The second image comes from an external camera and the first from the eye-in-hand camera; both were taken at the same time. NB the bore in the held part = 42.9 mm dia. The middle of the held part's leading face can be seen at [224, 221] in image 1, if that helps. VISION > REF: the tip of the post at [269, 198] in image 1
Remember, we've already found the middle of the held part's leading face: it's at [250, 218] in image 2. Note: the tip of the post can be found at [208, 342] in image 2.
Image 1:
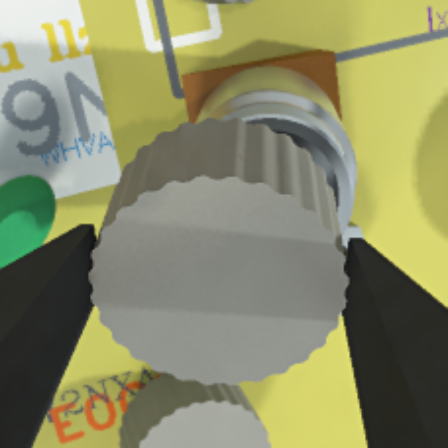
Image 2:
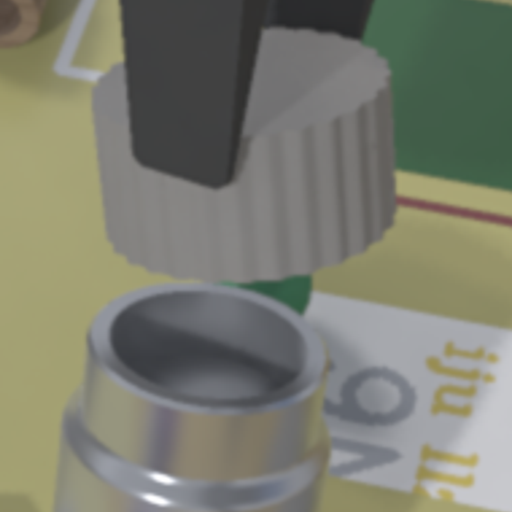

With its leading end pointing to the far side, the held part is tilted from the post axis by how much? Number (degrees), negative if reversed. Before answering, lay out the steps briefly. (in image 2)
If it were straight, the held part would be seen about 62° from end-on
It's seen about 65° from end-on
Its rear end leans 65 - 62 = 3° to the far side, so its leading end points to the near side
Final answer: -3

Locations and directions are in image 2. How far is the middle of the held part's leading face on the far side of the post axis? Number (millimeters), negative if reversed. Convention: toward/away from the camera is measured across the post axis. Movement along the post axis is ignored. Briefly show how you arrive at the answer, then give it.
Image 2: leading end at [250, 218], post at [208, 342]
Image 1: leading end at [224, 221], post at [269, 198]
Let g be the gap along the axis, d the offset away from image 2's camera, and s the offset to the right in image 2
s ≈ 4.1 mm
In image 2 it looks 21.4 mm out along the axis: 0.85 g + 0.52 d = 21.4
In image 1 it looks -9.8 mm across the axis (right is positive): -0.96 d - 0.27 s = -9.8
Solving: g = 19.6 mm, d = 9.1 mm
Final answer: 9.1

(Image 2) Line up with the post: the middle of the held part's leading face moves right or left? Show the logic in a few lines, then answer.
Leading end at [250, 218], post at [208, 342]
Gap along the axis ≈ 19.6 mm
Pushed straight on, it lands at [236, 318]
Its miss has a component of 24.1 px right
Scale that way ≈ 5.9 px/mm
Offset = 24.1 / 5.9 = 4.1 mm
Final answer: Left

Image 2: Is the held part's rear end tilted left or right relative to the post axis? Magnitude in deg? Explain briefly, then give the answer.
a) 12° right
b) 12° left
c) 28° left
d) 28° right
Leading end at [250, 218]
10 mm back along its center line: [246, 163]
If it were straight, that would be at [258, 165]
The difference has a component of 12.1 px left
At about 6.09 px/mm, that's 12.1 / 6.09 = 2.0 mm
Its rear end leans asin(2.0 / 10) = 12° that way, so its leading end points right
Final answer: b
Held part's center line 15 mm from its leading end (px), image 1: [221, 261]
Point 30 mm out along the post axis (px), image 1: [270, 244]
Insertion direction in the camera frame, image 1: [0.02, -0.34, 0.94]
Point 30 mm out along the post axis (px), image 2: [230, 185]
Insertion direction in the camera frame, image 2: [-0.09, 0.84, 0.53]
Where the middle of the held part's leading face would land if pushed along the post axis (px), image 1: [228, 194]
